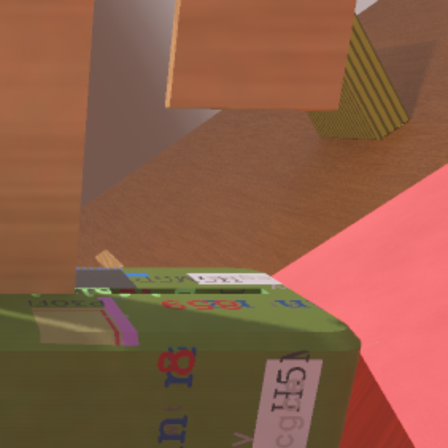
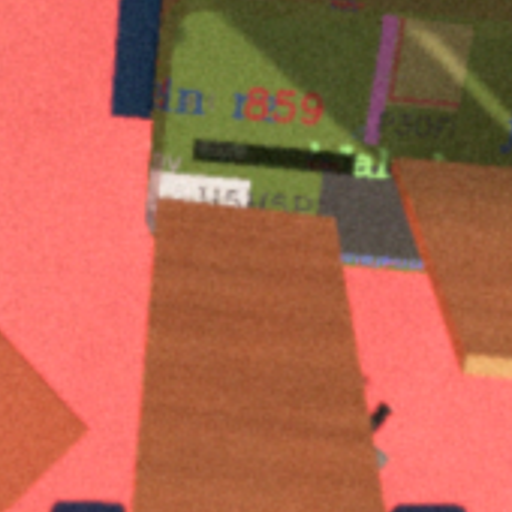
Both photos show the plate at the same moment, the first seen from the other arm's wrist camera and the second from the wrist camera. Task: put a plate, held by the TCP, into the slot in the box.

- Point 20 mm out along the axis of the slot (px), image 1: (207,132)
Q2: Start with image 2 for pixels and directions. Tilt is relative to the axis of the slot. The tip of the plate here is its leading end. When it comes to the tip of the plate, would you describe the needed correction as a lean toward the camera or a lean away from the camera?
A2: Away
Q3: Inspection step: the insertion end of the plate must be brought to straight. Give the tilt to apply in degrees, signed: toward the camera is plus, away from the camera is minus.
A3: -2°
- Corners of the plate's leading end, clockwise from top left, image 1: (164,108), (329,110), (337,110), (169,108)
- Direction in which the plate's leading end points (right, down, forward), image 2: [0.04, -0.52, 0.85]
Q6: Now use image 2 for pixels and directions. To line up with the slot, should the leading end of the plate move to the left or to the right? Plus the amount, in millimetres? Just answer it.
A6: 4 mm right
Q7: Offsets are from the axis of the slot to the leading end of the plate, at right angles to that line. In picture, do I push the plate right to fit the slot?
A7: Yes
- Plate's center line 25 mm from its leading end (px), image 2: (249,318)
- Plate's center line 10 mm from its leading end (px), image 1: (262,18)
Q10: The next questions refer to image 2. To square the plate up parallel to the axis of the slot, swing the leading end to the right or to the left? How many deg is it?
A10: 1° left
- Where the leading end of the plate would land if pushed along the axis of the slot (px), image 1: (224,292)
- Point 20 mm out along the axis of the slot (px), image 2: (283,216)
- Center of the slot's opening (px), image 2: (274,157)
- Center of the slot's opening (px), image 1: (188,291)
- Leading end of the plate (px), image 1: (250,109)
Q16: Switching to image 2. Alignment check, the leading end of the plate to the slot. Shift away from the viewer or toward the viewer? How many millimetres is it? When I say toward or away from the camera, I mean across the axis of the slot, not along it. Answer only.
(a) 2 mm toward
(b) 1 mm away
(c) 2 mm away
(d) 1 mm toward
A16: c
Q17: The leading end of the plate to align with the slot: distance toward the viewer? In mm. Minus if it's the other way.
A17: -2
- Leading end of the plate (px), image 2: (245,215)
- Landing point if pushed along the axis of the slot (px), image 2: (239,148)
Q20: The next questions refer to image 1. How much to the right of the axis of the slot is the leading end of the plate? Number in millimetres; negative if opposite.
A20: 5
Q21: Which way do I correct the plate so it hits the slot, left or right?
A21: left
